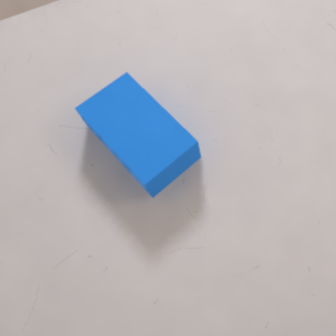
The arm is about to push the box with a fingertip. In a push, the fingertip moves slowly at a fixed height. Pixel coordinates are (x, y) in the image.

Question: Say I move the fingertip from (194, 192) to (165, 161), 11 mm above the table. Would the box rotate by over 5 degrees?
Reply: No.
